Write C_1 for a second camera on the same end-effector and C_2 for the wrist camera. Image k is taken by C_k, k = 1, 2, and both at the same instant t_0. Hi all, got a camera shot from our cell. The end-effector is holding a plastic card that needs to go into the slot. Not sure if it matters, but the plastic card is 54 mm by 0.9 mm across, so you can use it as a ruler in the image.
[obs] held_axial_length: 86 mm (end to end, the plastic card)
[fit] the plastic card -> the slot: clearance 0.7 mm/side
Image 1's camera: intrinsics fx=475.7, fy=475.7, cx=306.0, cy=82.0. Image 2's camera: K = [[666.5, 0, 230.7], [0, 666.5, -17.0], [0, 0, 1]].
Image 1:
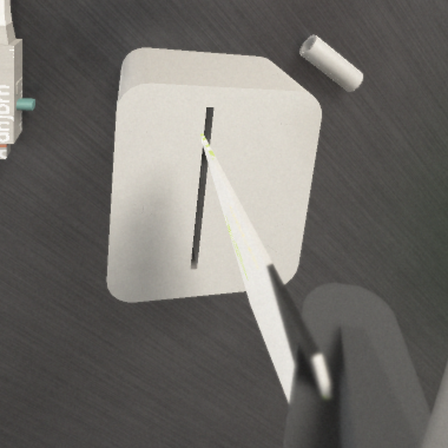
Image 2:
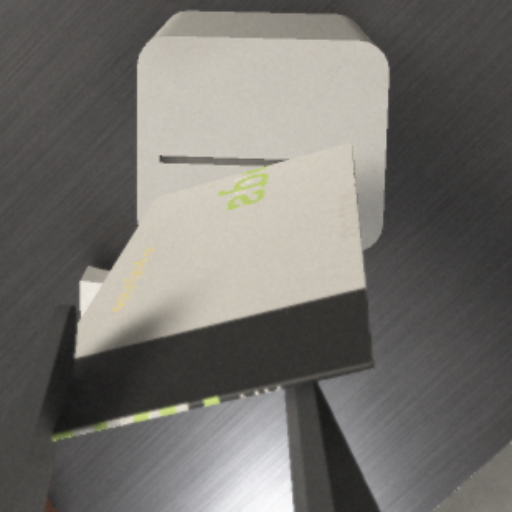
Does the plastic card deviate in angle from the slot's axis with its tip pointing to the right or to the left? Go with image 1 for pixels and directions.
Left

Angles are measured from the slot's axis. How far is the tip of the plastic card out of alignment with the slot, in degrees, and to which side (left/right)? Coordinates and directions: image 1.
2 degrees, left

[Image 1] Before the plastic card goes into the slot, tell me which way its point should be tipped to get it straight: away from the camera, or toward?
Toward

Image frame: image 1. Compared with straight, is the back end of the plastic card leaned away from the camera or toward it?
Toward the camera

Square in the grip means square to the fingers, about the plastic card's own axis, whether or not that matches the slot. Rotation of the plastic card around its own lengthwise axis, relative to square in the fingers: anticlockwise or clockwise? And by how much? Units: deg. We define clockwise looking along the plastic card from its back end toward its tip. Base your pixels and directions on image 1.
Anticlockwise, 20°

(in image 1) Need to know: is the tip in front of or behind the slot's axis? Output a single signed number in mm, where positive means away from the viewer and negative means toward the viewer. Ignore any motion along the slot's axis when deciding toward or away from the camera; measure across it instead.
+1.3

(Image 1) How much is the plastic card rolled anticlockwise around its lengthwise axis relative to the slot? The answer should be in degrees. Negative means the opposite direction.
+20

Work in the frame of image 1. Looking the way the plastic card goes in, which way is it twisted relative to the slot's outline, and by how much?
Counterclockwise, 20°
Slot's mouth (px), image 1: (201, 191)
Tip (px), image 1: (227, 222)
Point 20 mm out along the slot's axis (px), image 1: (210, 225)
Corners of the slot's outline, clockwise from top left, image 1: (206, 107), (213, 108), (197, 268), (190, 269)
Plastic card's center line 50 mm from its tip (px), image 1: (278, 340)
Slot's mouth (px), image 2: (253, 162)
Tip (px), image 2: (252, 171)
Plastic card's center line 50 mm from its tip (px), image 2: (221, 271)
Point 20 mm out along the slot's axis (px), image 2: (252, 189)
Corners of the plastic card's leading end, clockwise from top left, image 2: (161, 195), (345, 143), (347, 146), (162, 198)
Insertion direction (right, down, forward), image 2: [0.04, -0.09, 0.99]
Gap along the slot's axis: 19.4 mm
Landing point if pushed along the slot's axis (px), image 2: (252, 146)
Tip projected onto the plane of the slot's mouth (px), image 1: (216, 190)
